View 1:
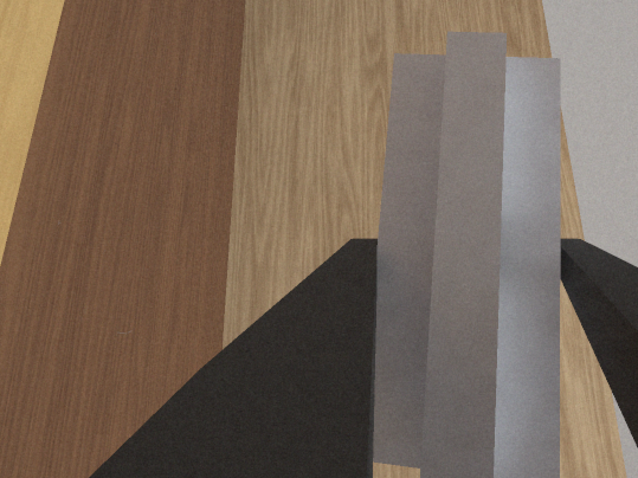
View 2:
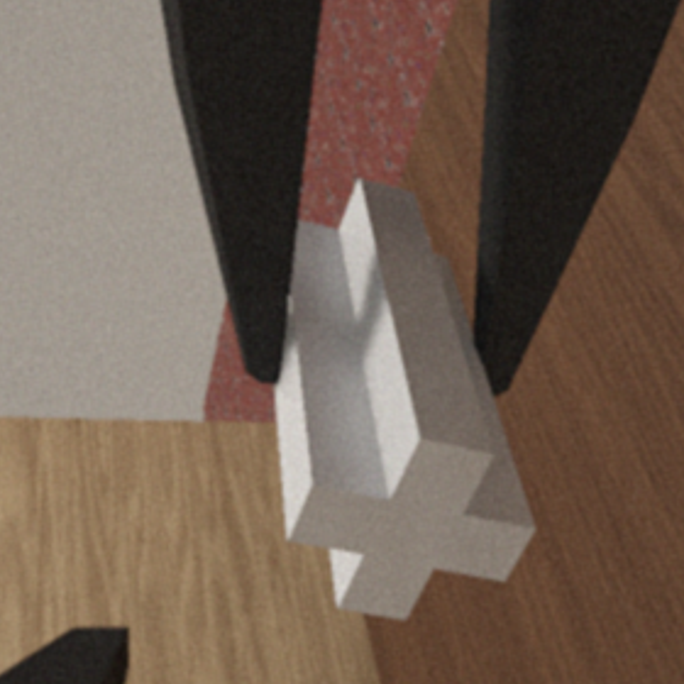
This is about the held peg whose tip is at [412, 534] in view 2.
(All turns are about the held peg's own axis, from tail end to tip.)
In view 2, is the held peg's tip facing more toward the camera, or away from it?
Toward
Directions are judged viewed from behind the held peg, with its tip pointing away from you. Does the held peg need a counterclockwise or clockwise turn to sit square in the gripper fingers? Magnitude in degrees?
7° clockwise
